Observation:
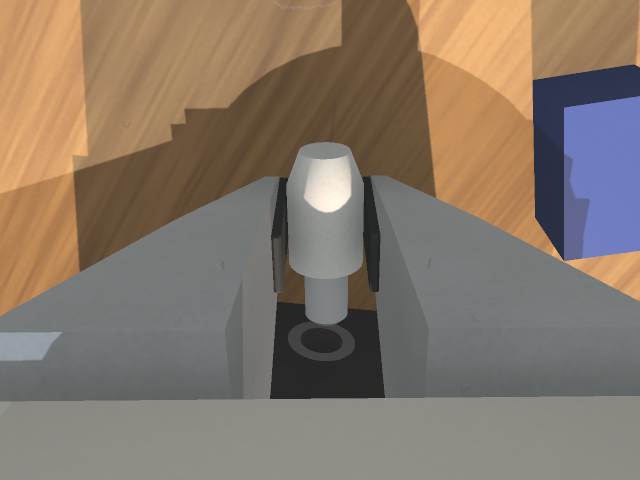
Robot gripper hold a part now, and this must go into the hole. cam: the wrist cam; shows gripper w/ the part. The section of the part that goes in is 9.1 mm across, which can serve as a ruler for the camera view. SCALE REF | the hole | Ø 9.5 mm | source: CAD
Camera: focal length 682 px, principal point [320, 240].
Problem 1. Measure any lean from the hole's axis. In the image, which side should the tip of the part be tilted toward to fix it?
Left
